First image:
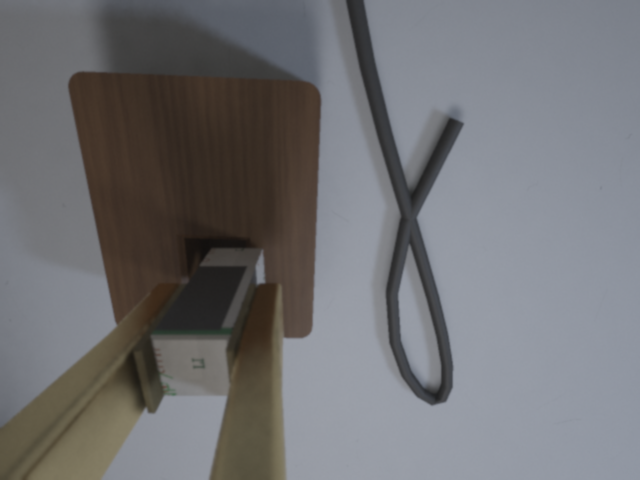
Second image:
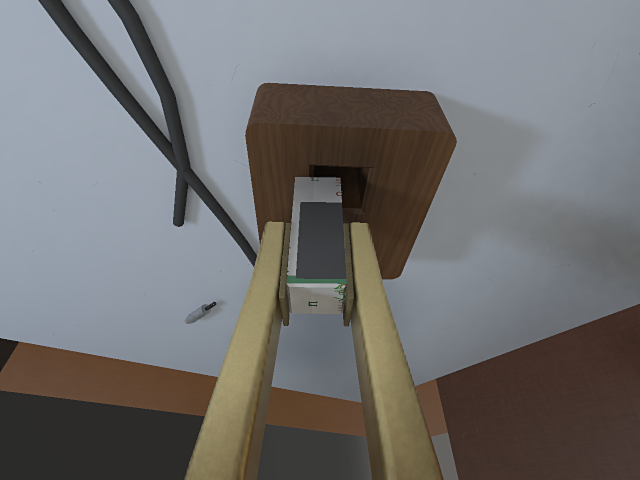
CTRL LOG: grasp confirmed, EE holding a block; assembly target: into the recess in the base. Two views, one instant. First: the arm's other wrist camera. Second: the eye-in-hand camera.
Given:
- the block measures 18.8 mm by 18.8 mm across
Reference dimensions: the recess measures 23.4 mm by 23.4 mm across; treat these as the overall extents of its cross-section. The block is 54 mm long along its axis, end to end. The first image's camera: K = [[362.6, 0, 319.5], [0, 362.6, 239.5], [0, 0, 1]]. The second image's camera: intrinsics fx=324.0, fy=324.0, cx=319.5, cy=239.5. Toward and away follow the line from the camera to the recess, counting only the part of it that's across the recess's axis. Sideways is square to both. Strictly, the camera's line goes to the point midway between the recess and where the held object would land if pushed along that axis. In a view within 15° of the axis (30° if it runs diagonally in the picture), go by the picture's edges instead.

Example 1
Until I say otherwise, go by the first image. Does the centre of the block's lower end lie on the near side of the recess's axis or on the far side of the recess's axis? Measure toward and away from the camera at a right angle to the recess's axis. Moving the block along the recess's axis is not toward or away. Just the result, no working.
Near side
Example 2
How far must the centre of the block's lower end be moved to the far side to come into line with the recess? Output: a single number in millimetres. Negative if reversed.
+4.9
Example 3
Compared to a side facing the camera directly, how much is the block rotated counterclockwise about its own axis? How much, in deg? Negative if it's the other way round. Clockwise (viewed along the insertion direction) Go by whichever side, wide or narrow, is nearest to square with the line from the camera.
+26
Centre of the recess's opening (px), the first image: (215, 269)
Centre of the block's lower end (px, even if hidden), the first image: (239, 270)
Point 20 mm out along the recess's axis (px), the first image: (199, 295)
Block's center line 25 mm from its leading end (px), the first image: (223, 305)
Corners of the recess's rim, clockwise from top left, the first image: (182, 239), (244, 242), (247, 296), (188, 294)
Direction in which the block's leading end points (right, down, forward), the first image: [0.00, -0.37, 0.93]
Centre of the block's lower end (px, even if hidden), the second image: (317, 193)
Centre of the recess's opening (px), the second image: (339, 191)
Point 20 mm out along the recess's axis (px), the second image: (341, 224)
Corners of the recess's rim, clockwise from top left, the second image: (313, 168), (370, 171), (361, 211), (311, 209)
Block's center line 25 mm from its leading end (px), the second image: (317, 235)
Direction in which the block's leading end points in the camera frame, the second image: [0.00, -0.76, 0.65]
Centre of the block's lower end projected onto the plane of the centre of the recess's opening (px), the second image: (317, 191)
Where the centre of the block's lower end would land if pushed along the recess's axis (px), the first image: (240, 268)
